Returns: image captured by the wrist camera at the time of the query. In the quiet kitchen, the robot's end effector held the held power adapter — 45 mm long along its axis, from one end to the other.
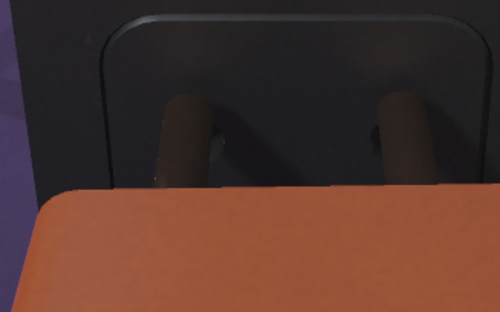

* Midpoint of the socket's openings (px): x=296, y=141
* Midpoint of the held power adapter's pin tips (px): x=295, y=108
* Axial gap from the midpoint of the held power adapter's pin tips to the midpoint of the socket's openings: 1.6 mm
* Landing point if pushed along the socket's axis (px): x=295, y=96
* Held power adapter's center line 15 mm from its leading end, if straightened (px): x=294, y=233
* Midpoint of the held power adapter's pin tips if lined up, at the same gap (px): x=296, y=153
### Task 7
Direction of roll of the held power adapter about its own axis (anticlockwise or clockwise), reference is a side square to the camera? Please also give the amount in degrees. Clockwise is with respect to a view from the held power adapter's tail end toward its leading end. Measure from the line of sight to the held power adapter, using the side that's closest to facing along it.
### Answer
Clockwise, 1 deg
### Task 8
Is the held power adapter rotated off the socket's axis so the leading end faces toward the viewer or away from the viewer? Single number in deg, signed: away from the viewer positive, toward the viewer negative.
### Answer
1
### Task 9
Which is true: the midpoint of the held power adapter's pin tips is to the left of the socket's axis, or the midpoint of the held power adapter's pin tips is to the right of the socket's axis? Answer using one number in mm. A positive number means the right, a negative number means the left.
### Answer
-0.1
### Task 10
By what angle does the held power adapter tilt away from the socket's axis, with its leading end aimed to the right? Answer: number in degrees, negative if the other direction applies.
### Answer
-1
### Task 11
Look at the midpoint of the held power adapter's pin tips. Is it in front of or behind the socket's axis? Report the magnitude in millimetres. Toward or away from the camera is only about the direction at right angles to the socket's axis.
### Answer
In front, 5.2 mm
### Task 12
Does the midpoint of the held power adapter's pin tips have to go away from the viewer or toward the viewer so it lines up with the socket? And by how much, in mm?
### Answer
Away, 5.2 mm
